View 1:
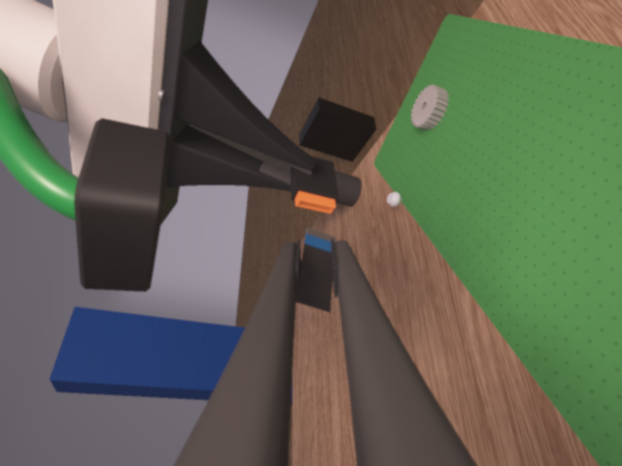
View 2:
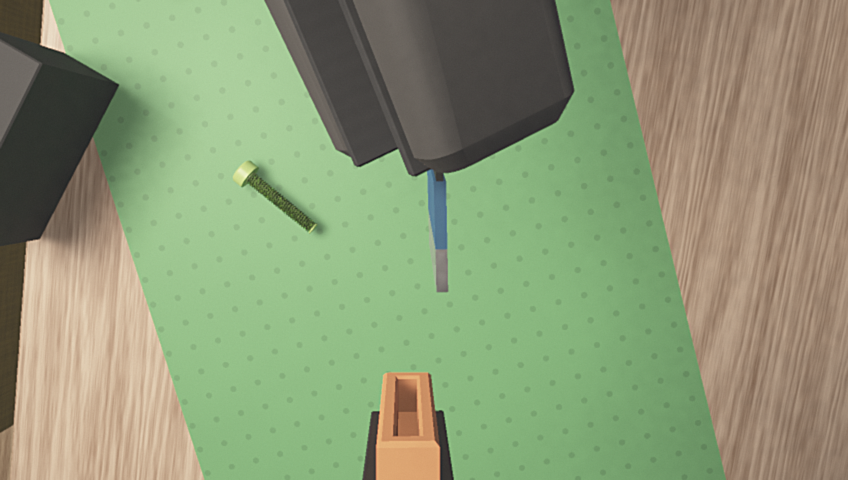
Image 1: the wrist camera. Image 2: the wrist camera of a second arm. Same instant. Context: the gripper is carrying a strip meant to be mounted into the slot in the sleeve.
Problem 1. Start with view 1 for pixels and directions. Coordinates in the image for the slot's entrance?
(315, 206)

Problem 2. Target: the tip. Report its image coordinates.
(321, 233)

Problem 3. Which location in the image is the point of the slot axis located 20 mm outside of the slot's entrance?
(318, 240)

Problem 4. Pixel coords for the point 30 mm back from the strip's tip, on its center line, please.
(315, 285)

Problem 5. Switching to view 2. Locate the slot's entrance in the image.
(407, 402)

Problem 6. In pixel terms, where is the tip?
(437, 266)

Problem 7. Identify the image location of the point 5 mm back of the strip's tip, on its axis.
(436, 217)

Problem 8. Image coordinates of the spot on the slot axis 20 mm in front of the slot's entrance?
(407, 193)

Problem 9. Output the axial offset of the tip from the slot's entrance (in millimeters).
12.7 mm

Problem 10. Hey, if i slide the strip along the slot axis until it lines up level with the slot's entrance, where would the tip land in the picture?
(437, 390)

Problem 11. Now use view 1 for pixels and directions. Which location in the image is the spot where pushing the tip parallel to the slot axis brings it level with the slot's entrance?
(319, 212)

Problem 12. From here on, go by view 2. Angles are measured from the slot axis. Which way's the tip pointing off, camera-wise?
Away from the camera.

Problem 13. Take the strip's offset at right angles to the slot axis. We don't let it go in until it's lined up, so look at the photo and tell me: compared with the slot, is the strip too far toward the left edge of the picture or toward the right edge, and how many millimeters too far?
Toward the right edge, 2.9 mm

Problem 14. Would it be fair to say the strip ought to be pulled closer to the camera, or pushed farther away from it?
pulled

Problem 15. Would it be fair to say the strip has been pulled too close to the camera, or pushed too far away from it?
pushed

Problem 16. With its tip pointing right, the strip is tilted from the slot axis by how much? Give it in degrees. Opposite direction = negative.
2

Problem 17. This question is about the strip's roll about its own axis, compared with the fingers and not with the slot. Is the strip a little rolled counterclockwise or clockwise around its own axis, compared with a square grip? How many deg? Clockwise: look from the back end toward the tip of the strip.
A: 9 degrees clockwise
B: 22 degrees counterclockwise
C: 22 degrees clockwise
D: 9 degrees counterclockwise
C

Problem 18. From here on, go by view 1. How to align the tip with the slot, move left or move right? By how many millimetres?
Left, 1.6 mm

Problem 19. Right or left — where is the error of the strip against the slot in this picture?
Right

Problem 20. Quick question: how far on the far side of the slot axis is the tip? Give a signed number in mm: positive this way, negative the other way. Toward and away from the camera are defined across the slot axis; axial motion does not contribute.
4.0

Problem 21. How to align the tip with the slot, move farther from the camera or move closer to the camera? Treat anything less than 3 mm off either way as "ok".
Closer
